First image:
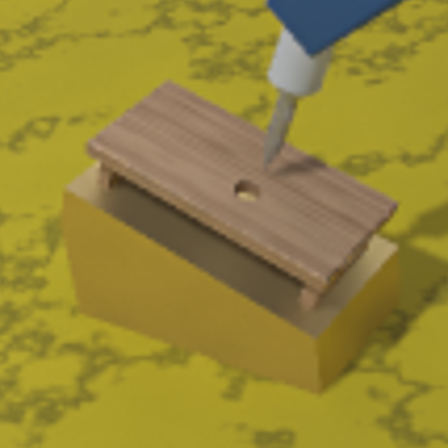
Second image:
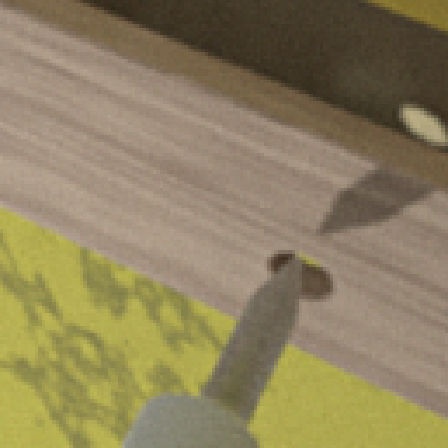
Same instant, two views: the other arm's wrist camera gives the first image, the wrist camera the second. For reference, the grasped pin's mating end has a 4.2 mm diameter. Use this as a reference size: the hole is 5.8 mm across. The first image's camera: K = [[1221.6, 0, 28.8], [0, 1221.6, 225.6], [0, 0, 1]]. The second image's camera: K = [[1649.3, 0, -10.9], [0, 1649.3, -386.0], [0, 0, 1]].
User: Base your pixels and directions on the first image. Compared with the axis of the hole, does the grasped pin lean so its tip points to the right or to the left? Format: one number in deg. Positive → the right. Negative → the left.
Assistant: -3

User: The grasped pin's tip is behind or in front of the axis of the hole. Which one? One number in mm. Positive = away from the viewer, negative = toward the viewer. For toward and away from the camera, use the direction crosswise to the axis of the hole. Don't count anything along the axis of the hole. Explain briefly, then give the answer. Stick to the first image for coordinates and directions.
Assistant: The first image: tip at [264, 169], hole at [248, 190]
The second image: tip at [298, 258], hole at [301, 277]
Let g be the gap along the axis, d the offset away from the first image's camera, and s the offset to the right in the first image
s ≈ 2.0 mm
In the first image it looks 5.1 mm out along the axis: 0.76 g + 0.65 d = 5.1
In the second image it looks -1.2 mm out along the axis: 0.84 g - 0.47 d - 0.26 s = -1.2
Solving: g = 2.2 mm, d = 5.3 mm
Answer: 5.3

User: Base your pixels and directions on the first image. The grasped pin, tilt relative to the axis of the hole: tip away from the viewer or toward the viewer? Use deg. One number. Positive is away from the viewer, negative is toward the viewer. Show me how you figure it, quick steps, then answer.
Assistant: Tip at [264, 169]
20 mm back along its center line: [293, 85]
If it were straight, that would be at [285, 93]
The difference has a component of 10.1 px away from the viewer
At about 3.02 px/mm, that's 10.1 / 3.02 = 3.3 mm
Its rear end leans asin(3.3 / 20) = 9° that way, so its tip points toward the viewer
Answer: -9
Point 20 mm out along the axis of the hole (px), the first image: [269, 115]
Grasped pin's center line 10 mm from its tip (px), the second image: [256, 344]
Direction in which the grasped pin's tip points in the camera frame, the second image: [0.48, -0.37, 0.79]
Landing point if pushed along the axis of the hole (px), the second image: [307, 238]
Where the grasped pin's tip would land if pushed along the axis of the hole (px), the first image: [262, 176]

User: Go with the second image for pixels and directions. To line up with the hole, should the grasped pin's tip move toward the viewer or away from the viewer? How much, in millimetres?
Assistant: 5.6 mm away
